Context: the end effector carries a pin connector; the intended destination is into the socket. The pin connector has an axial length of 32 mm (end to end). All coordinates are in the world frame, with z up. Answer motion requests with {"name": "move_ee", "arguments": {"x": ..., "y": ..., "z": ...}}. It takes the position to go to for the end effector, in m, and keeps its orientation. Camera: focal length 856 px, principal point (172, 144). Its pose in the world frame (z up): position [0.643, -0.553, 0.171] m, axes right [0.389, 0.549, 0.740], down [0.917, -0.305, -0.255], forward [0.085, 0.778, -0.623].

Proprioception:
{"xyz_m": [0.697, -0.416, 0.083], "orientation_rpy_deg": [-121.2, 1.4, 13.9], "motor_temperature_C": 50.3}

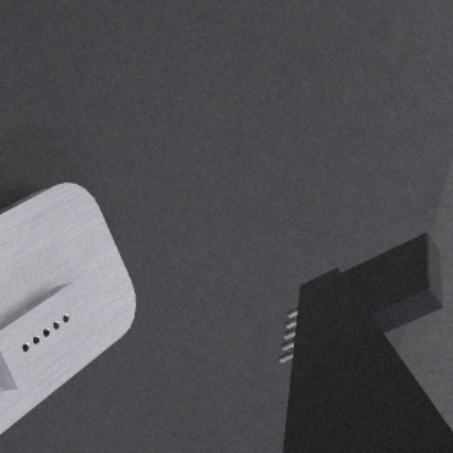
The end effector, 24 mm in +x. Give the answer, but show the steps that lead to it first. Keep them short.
Now at [0.697, -0.416, 0.083]
Move by [0.024, 0.000, 0.000]
x: 0.697 + 0.024 = 0.721
y: -0.416 + 0.000 = -0.416
z: 0.083 + 0.000 = 0.083
Final answer: {"name": "move_ee", "arguments": {"x": 0.721, "y": -0.416, "z": 0.083}}
